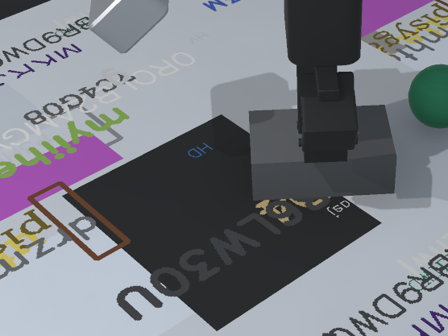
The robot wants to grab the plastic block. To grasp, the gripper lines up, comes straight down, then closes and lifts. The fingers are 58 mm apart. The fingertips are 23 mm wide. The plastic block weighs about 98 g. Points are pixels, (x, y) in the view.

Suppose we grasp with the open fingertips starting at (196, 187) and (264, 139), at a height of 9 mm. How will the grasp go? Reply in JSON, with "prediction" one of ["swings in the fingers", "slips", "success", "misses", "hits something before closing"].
{"prediction": "hits something before closing"}
